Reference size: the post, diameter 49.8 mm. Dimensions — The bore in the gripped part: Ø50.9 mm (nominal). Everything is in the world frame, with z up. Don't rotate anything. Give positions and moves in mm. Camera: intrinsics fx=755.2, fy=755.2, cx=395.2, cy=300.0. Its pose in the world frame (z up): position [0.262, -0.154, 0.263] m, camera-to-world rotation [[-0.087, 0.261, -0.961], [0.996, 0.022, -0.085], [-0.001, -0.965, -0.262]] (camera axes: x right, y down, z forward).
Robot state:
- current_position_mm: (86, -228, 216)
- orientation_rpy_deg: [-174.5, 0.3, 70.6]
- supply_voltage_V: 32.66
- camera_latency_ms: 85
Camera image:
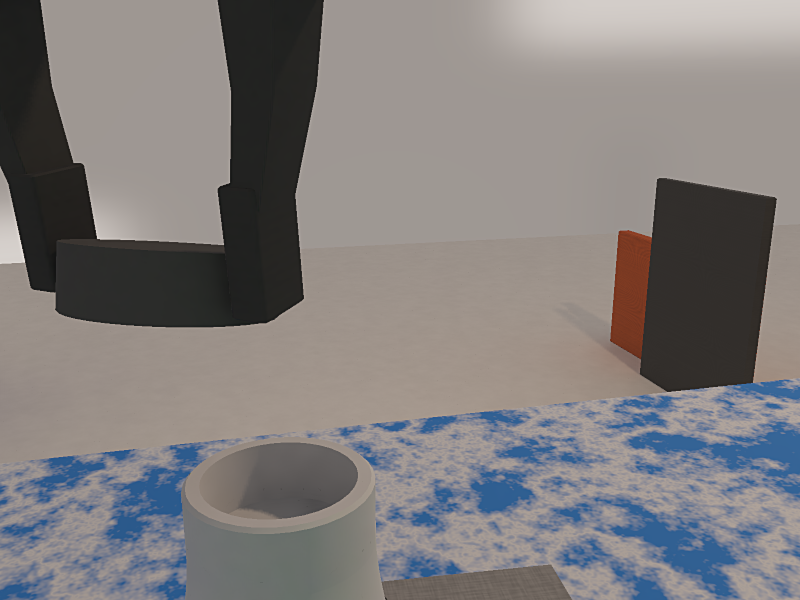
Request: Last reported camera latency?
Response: 85 ms

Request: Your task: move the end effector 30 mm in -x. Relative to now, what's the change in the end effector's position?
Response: (-30, 0, 0)
